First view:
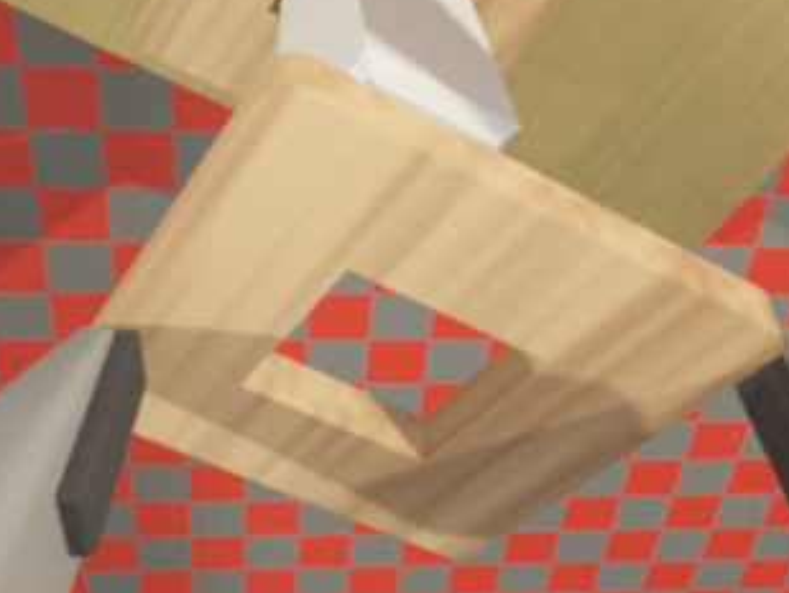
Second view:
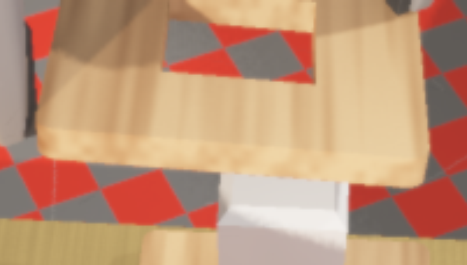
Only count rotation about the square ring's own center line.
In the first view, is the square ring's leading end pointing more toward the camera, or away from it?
away

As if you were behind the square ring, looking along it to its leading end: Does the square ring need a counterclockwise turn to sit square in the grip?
yes

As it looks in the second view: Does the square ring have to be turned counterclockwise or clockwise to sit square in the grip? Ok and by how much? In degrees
32° counterclockwise

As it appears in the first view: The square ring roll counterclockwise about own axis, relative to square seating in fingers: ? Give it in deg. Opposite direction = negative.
-32
